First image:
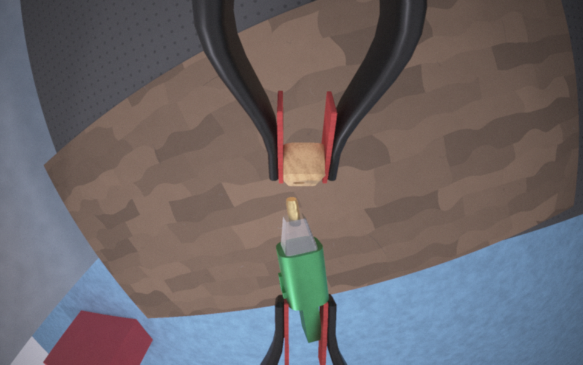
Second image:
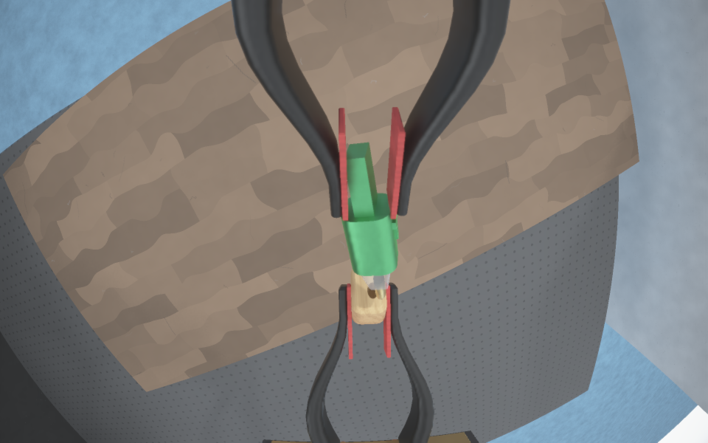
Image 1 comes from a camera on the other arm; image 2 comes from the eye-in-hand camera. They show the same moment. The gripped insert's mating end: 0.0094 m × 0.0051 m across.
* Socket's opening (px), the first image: [298, 182]
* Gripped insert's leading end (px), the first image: [291, 199]
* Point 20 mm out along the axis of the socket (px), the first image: [299, 226]
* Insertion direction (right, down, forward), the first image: [0.00, -0.99, 0.11]
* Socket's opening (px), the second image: [372, 290]
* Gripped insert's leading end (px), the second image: [381, 294]
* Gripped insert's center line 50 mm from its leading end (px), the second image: [366, 208]
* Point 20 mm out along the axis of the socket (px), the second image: [374, 270]
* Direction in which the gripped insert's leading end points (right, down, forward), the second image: [0.18, 0.82, 0.54]
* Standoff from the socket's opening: 8 mm
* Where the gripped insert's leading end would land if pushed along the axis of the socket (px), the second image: [380, 301]
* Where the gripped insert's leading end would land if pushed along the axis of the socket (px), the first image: [291, 181]
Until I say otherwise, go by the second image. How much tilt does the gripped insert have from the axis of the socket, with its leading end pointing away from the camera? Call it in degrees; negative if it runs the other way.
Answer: -15
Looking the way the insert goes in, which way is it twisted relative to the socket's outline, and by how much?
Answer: Clockwise, 9°
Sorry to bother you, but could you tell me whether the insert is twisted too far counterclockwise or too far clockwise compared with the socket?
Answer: Clockwise
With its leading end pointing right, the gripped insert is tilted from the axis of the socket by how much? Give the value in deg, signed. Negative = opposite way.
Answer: 12
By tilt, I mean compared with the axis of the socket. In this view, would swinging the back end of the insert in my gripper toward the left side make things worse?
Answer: Yes
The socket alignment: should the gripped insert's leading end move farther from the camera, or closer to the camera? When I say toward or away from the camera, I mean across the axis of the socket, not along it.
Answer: Farther
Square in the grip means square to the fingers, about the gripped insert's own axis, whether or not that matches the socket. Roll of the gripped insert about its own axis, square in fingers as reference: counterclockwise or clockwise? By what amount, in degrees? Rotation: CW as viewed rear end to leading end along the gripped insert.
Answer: Clockwise, 10°
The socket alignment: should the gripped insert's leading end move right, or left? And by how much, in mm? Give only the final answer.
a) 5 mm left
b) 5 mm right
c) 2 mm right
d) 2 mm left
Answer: a
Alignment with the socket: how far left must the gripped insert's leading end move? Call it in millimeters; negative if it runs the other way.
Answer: 5
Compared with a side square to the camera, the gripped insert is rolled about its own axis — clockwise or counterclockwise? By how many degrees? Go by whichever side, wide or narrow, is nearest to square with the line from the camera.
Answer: Clockwise, 12°
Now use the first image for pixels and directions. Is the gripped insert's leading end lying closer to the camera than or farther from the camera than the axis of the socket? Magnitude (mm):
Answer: Closer, 7 mm
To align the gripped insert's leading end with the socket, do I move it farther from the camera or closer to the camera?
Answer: Farther
